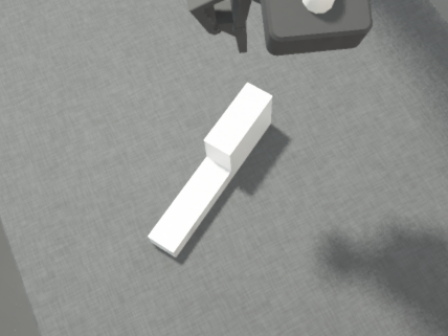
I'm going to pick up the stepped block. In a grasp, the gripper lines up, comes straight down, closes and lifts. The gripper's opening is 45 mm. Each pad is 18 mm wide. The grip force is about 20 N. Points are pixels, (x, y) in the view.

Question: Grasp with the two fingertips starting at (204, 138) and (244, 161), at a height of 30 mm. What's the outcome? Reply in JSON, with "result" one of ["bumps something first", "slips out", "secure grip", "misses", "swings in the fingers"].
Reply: {"result": "secure grip"}
